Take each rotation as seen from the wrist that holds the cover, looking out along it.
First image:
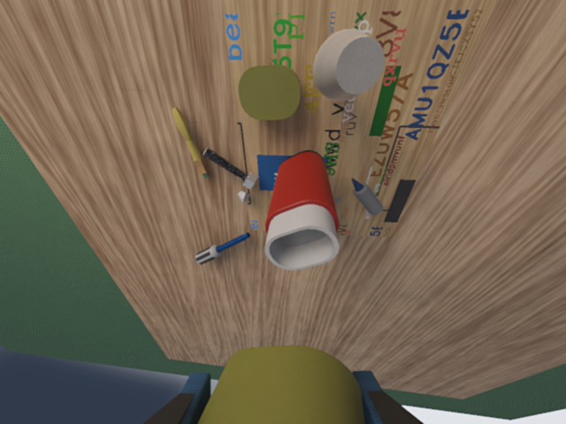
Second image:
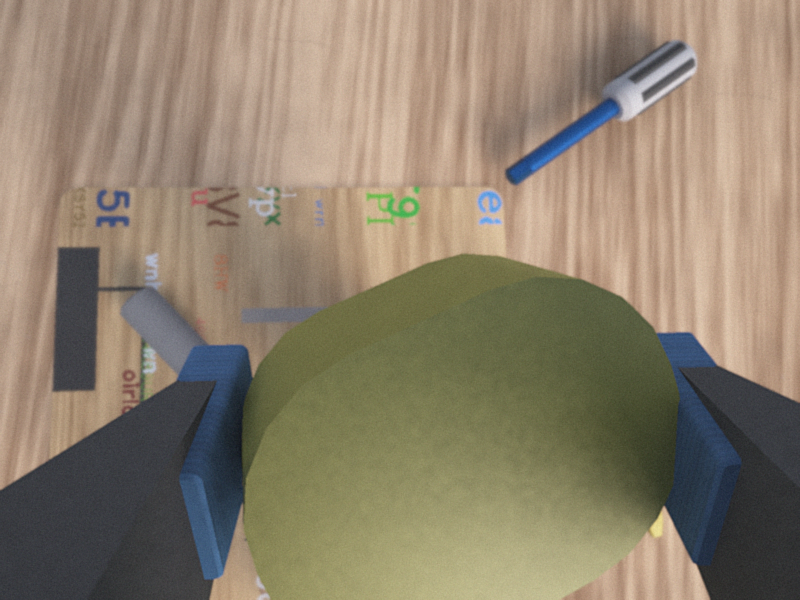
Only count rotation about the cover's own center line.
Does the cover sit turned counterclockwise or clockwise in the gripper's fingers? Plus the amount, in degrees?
Counterclockwise, 20°
